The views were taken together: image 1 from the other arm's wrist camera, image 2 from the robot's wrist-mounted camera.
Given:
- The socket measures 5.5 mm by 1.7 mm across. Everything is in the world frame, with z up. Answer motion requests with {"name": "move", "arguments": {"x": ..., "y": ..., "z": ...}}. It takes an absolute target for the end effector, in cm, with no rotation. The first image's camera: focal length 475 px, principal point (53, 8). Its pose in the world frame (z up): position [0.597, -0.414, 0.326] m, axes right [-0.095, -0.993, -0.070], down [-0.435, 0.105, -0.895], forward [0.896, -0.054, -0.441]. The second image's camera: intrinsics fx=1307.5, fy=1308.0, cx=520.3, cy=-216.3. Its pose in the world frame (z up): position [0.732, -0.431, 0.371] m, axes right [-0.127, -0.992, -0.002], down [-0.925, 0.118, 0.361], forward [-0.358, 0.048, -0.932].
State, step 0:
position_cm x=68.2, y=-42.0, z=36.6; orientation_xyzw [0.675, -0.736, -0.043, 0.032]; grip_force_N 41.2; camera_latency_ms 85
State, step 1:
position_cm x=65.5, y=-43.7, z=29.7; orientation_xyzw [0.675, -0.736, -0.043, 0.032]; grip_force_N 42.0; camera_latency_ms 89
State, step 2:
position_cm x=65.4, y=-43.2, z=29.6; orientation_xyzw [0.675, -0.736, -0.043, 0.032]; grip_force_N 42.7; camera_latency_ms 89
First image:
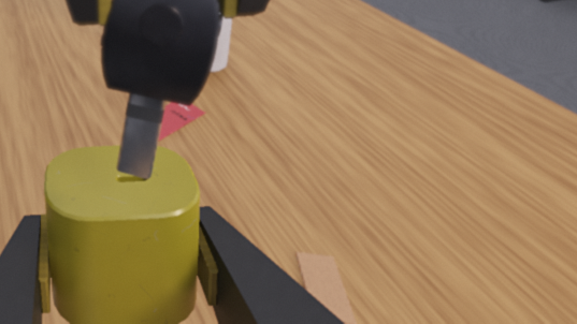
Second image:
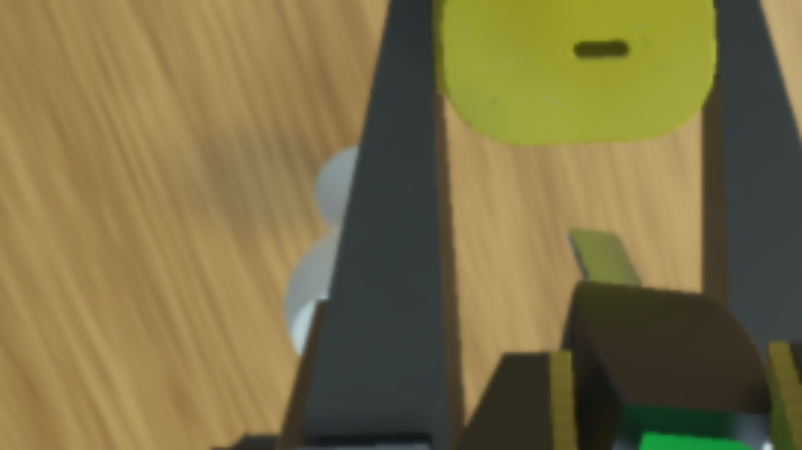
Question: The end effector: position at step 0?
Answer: x=68.2, y=-42.0, z=36.6
